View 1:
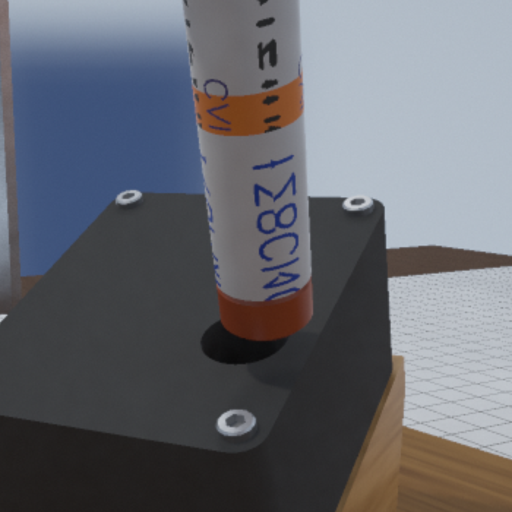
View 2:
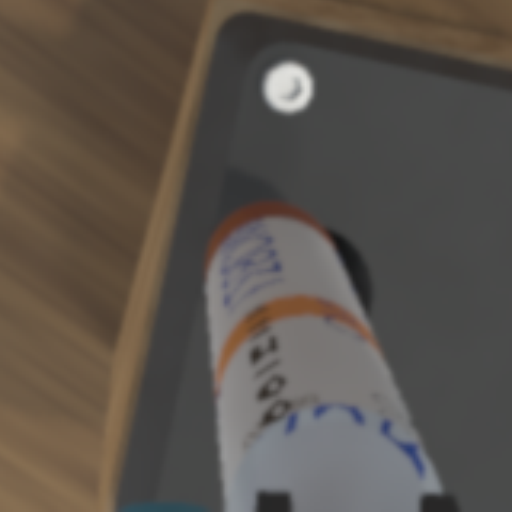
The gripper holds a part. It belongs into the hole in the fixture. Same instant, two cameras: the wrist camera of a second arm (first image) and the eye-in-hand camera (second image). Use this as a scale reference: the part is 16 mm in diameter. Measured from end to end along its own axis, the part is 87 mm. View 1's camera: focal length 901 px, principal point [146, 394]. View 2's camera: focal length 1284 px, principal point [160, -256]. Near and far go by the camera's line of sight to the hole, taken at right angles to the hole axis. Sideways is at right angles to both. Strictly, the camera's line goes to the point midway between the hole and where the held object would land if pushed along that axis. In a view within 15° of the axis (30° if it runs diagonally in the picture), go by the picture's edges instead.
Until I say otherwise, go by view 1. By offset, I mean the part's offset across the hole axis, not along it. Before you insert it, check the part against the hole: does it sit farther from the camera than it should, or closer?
Closer
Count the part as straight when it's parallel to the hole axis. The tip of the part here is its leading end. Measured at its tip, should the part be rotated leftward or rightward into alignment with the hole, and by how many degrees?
Rightward, 3°
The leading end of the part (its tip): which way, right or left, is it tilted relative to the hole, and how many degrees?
Left, 3°
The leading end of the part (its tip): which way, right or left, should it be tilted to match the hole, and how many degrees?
Right, 3°
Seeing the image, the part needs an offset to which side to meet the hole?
The left
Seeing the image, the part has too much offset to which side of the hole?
The right
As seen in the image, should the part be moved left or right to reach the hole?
Left
